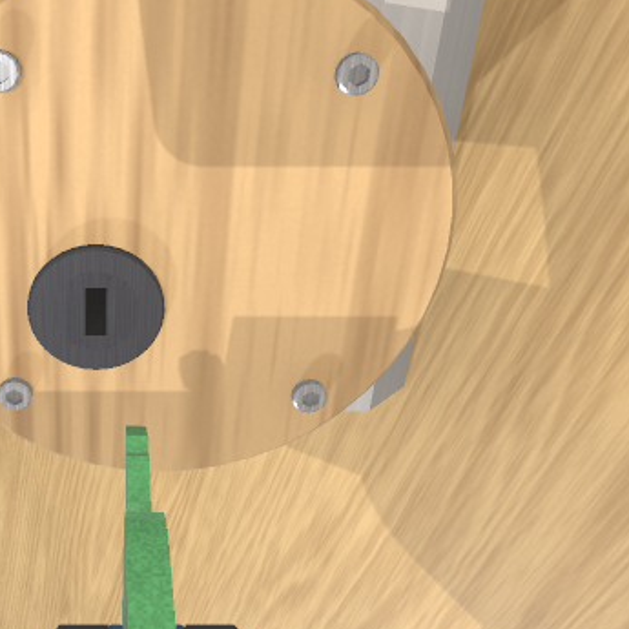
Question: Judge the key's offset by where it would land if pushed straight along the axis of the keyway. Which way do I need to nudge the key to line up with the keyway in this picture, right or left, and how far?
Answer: Left, 5 mm

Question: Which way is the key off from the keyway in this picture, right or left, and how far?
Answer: Right, 5 mm

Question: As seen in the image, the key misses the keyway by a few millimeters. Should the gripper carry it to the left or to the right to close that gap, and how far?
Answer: To the left, 5 mm

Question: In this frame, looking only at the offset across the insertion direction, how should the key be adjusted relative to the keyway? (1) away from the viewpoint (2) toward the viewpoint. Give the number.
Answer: 2

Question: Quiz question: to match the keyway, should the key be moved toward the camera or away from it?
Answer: Toward it

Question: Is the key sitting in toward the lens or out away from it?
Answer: out

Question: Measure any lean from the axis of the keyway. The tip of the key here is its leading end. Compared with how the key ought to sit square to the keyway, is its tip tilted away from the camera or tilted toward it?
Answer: Toward it

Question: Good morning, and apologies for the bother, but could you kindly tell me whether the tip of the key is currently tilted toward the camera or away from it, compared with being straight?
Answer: Toward
